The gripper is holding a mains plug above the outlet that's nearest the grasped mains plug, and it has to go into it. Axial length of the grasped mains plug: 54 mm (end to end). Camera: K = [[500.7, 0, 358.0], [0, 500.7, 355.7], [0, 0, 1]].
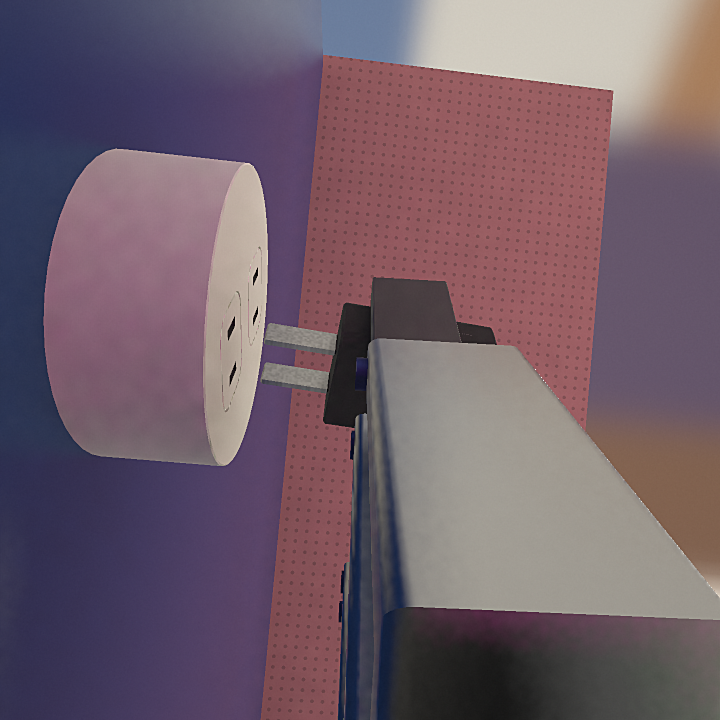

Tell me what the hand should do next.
Swing the mains plug's back end 3.9 deg up in the image and 2.8 deg toward the camera, pivoting on its tip. Twist it 8.6 deg clockwise, as seen from its back end. Then guide it straight in.
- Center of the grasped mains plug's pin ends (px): (264, 353)
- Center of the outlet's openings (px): (232, 351)
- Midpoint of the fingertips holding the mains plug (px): (398, 357)
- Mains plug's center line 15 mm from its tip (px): (325, 363)
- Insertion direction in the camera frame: [-0.99, -0.09, -0.05]
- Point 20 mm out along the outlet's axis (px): (315, 359)
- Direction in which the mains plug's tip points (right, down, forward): [-0.98, -0.16, -0.10]
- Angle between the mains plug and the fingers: 89.3 deg
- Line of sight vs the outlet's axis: 78.7 deg
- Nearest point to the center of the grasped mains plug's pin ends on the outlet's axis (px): (263, 354)
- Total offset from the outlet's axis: 0.5 mm
